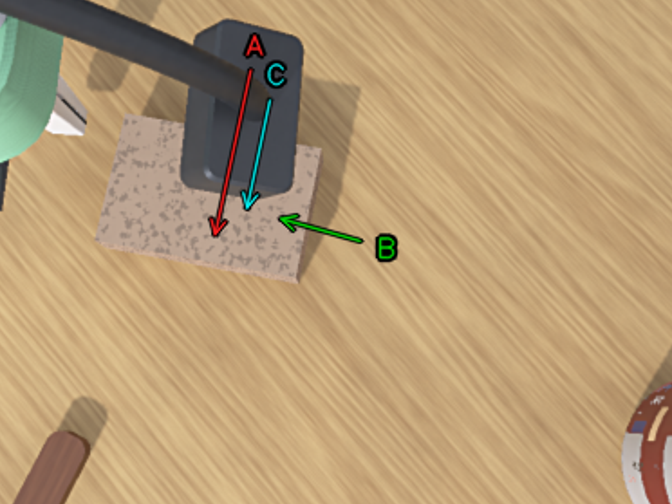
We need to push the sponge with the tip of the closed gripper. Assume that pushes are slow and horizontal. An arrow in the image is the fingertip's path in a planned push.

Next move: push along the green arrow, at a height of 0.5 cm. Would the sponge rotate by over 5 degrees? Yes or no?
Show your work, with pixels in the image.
The push goes from (360, 241) to (281, 219).
In the image, it goes mostly left.
The center of mass is at (212, 198).
The push's line passes through the center of mass.
Pushing left, through the center of mass, slides it with almost no turn.
Answer: No
